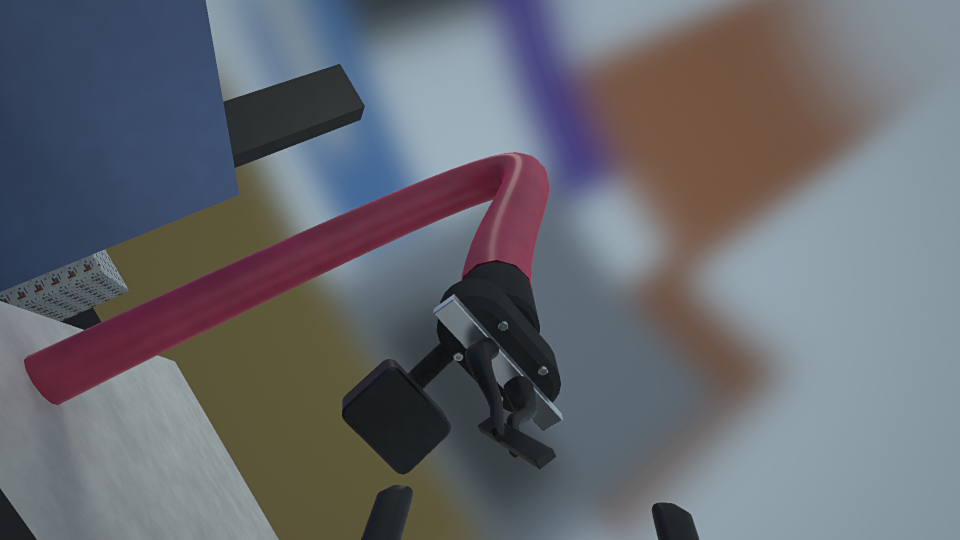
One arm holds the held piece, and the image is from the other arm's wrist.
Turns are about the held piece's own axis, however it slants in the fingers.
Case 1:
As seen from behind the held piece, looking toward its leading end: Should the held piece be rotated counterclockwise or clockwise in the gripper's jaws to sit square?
clockwise

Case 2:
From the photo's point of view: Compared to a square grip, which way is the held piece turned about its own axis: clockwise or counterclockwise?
clockwise

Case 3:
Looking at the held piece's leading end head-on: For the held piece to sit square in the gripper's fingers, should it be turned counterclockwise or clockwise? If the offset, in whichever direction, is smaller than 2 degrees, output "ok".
counterclockwise

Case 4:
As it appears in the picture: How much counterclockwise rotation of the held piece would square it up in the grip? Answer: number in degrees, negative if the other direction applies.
17
